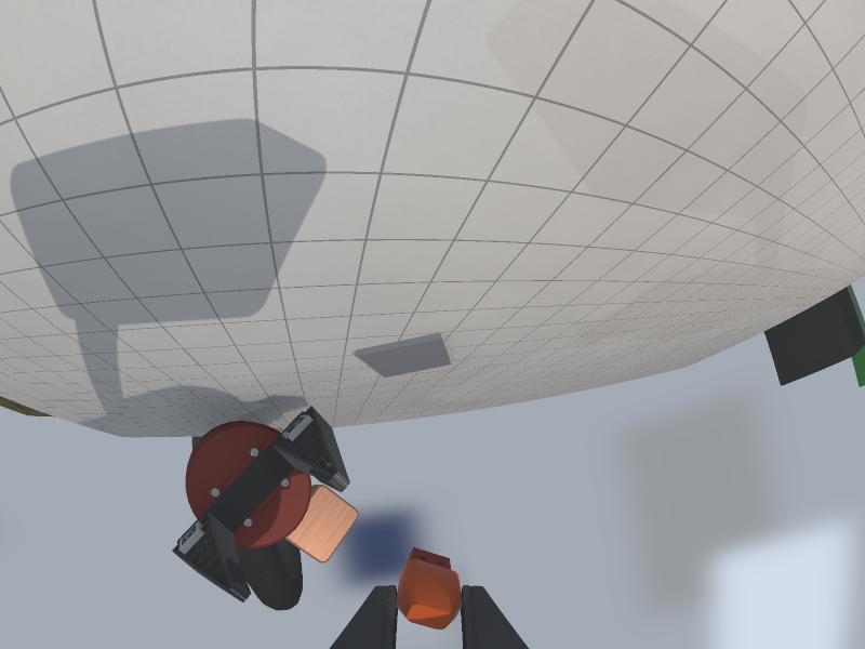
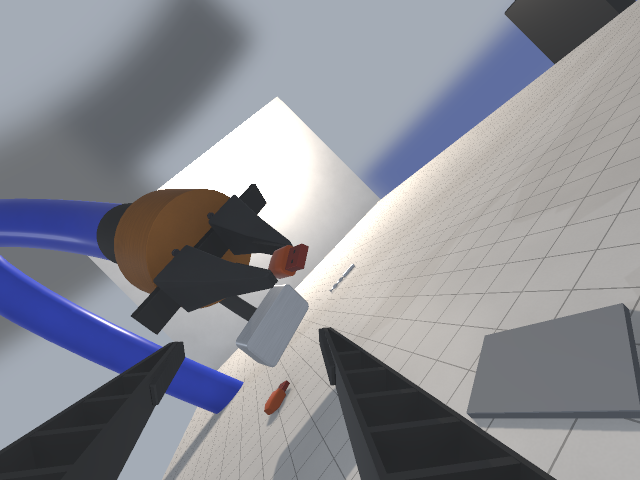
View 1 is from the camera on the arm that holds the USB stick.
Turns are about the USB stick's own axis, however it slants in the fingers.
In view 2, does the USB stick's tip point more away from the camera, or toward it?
Toward

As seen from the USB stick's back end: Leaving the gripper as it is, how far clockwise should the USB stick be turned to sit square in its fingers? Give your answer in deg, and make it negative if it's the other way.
-21

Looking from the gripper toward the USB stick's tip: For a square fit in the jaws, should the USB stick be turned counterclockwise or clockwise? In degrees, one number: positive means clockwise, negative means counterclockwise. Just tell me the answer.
-21
